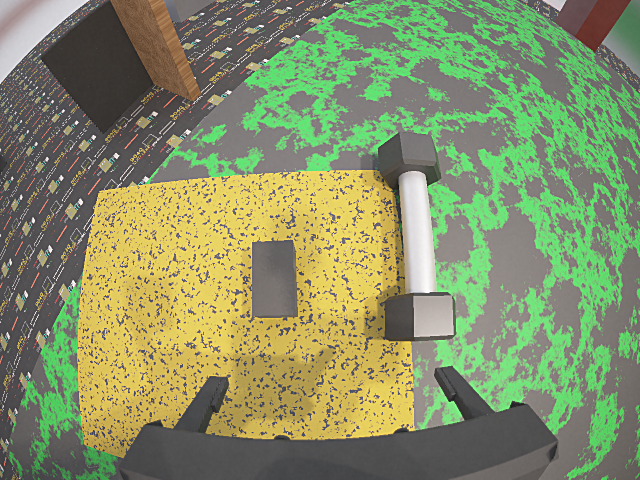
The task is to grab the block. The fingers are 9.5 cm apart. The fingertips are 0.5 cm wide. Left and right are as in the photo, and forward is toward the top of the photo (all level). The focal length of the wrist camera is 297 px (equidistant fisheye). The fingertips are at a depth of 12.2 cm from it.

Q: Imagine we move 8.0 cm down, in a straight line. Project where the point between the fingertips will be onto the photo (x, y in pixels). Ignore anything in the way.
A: (327, 364)

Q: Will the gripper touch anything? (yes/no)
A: no

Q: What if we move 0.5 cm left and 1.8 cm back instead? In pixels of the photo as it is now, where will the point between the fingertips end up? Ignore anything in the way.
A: (322, 418)

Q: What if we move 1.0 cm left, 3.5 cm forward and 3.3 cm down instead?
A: (312, 311)

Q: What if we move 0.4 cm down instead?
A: (332, 379)
